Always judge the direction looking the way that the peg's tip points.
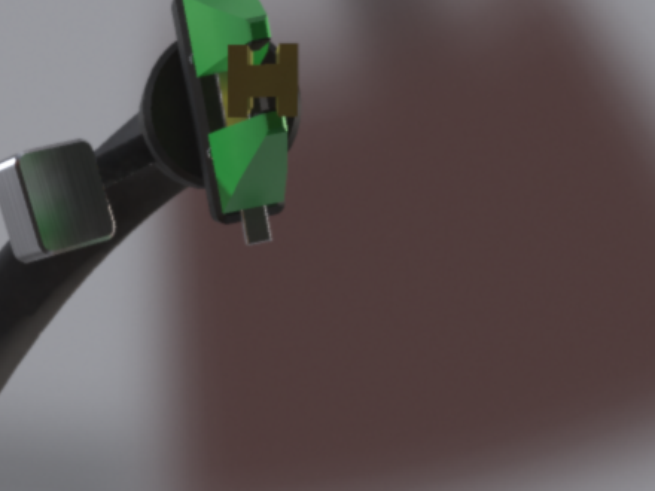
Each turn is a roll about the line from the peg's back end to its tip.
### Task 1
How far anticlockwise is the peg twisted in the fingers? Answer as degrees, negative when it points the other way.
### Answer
11
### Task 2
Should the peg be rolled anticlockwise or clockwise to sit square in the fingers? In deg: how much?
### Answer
clockwise, 11°
